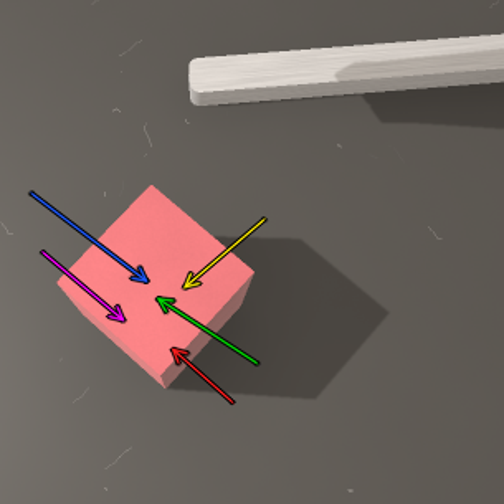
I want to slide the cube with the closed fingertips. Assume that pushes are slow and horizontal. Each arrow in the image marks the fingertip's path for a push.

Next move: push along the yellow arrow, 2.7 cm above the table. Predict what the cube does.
It slides, and turns clockwise by about 20° (seen from above).
